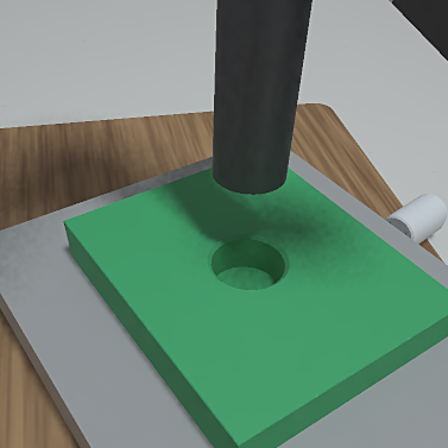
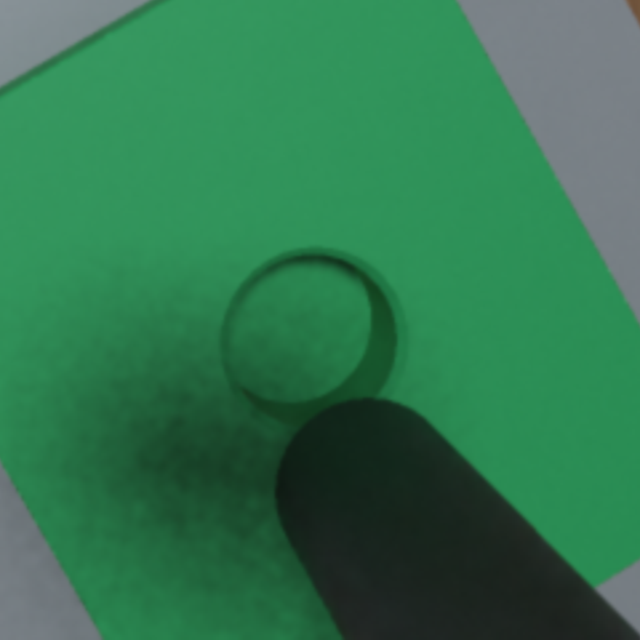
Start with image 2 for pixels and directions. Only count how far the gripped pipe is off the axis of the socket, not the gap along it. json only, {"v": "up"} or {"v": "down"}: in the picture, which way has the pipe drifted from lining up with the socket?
{"v": "down"}
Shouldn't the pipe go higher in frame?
Yes
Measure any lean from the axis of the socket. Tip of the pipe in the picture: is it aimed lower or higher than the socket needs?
higher
